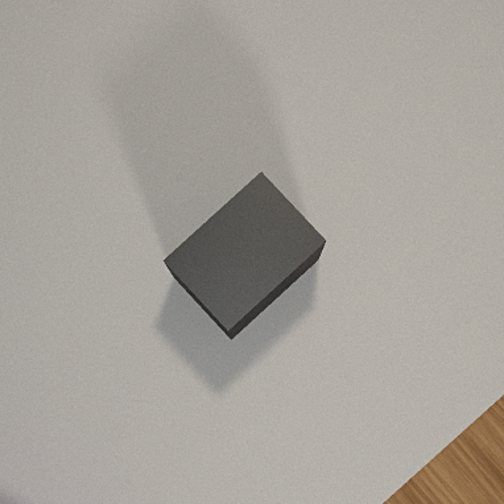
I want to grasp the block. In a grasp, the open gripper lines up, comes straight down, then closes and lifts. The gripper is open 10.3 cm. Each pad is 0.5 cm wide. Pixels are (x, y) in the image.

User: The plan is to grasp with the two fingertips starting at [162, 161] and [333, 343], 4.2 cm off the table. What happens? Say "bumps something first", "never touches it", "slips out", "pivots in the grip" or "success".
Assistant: success
